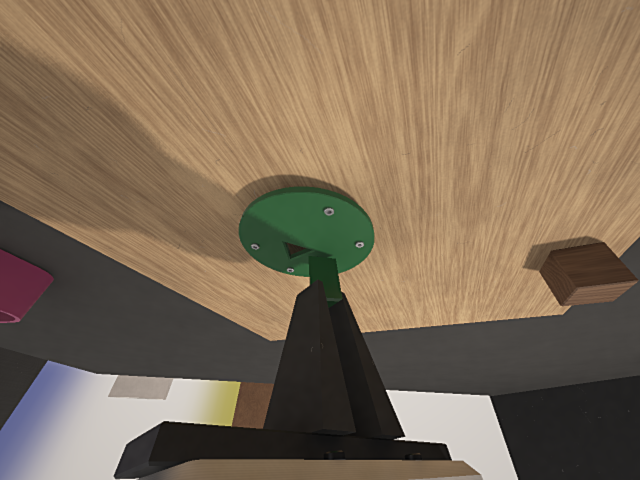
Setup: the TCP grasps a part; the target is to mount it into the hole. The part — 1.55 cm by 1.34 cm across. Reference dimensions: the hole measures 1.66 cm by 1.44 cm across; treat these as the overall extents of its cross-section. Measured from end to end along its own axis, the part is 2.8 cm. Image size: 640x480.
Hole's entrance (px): [295, 251]
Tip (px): [320, 261]
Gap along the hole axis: 0.24 cm
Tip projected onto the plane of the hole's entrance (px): [320, 257]
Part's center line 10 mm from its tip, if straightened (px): [319, 277]
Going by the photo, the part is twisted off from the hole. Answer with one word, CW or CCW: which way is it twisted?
CCW
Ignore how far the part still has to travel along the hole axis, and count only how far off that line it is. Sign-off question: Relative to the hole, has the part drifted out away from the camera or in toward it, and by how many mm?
Out away from the camera, 4.5 mm
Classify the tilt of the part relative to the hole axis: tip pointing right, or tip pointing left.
Left
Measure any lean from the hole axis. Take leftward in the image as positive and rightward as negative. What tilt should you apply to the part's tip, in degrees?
-5.2°
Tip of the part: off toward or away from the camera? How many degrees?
Away, 9.7°
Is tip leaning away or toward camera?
away
